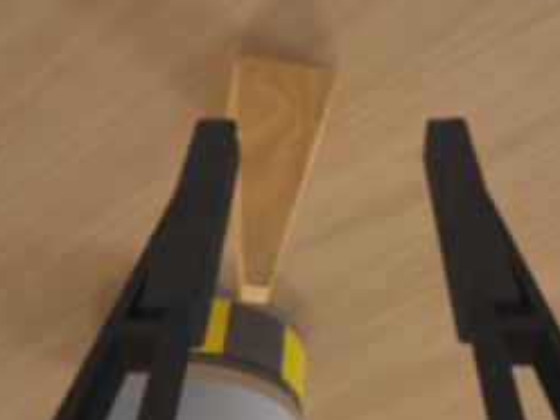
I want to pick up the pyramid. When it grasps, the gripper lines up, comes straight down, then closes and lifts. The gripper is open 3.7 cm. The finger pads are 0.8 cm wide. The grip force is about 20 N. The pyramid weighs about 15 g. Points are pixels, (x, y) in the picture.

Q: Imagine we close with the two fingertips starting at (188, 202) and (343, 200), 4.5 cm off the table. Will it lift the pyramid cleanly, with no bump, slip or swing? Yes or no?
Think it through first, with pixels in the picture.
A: Way in: clear.
The fingers overlap it by 2.1 cm from their tips.
Width at the pads: 1.4 cm
Once gripped, the pads press on it about 15° from head-on.
Weight: about 15 g
Center of mass: (273, 145), 0.4 cm horizontally from the middle of where it's gripped
The pads can hold that.
Answer: Yes
